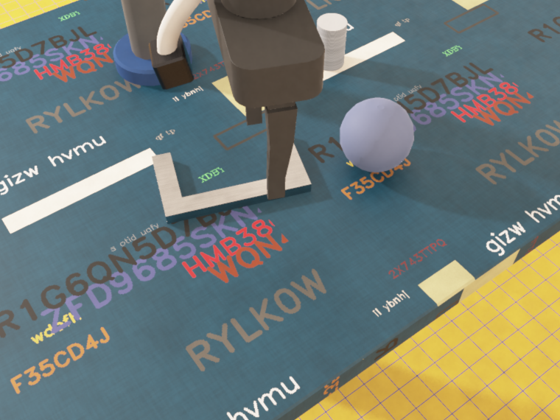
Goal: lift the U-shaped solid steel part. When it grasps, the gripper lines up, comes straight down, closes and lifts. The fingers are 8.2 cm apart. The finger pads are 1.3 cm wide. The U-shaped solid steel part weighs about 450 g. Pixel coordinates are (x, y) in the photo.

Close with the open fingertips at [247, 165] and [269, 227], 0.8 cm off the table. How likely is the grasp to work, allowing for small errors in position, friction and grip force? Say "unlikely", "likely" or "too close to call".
too close to call
